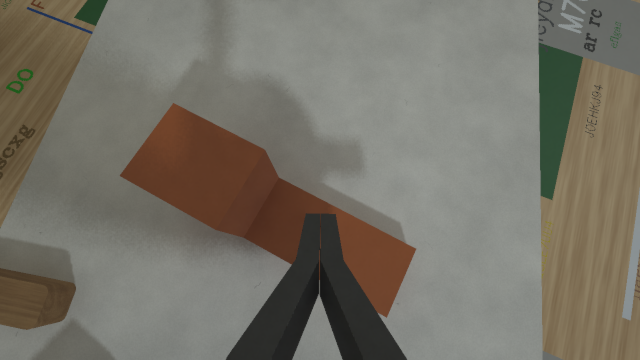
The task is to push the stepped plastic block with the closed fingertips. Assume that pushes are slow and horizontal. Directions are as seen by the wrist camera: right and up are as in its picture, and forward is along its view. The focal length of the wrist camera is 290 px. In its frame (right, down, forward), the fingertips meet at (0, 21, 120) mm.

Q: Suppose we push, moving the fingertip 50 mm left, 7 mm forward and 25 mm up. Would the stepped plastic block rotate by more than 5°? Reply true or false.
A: false

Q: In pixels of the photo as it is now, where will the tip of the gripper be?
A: (205, 171)

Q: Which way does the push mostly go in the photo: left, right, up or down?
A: left

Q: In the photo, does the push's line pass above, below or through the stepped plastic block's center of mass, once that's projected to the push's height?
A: Through it
